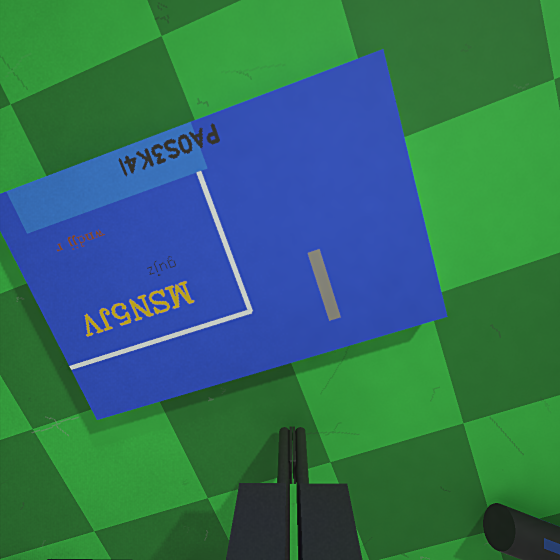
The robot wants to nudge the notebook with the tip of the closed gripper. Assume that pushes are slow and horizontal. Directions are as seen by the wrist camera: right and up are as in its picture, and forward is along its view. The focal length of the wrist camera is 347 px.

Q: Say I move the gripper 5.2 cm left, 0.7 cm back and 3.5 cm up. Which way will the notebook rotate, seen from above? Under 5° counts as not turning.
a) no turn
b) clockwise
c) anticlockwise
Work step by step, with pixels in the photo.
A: The push goes from (292, 436) to (149, 350).
In the photo, it goes mostly left.
The center of mass is at (224, 256).
The push's line passes below the center of mass.
Pushing left, below the center of mass, turns it clockwise.
Answer: b

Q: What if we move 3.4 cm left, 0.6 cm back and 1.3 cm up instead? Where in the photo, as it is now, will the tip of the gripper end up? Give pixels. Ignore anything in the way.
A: (200, 409)
